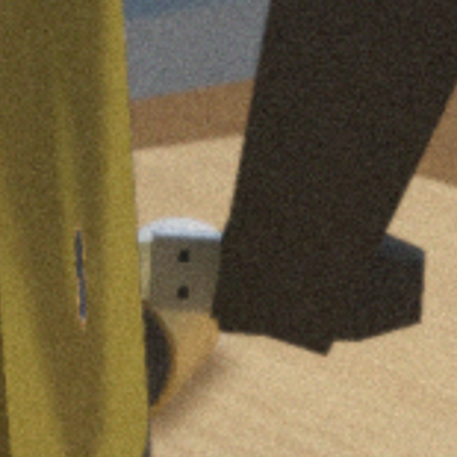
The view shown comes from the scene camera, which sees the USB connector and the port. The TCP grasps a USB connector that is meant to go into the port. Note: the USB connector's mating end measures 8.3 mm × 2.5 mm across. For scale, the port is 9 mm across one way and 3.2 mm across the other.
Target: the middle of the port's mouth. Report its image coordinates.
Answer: (80, 275)

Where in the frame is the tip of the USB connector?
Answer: (151, 268)

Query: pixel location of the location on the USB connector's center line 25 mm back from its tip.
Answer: (406, 285)

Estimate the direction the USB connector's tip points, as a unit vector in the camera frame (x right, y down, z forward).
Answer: [-1.00, -0.06, 0.02]

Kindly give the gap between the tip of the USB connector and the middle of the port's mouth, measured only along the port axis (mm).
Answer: 6.8 mm

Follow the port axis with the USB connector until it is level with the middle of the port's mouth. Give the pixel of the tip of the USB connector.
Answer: (82, 270)

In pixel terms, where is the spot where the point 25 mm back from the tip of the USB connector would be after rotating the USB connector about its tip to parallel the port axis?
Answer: (406, 262)

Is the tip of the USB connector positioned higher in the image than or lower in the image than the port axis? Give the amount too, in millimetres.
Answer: Higher, 0.5 mm

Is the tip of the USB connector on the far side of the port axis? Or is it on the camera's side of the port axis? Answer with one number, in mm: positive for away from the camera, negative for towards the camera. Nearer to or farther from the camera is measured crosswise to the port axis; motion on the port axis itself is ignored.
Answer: 1.0

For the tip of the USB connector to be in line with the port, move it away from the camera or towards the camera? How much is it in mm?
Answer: Towards, 1.0 mm

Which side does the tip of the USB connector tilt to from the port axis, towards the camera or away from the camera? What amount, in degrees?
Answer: Towards, 3°

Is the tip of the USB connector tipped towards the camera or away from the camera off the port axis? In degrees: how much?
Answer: Towards, 3°

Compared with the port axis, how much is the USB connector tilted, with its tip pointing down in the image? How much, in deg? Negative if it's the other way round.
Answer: -5

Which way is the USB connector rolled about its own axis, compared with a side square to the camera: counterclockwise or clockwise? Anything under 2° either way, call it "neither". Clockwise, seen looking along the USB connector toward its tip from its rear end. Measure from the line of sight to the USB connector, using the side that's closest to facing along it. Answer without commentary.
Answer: Counterclockwise
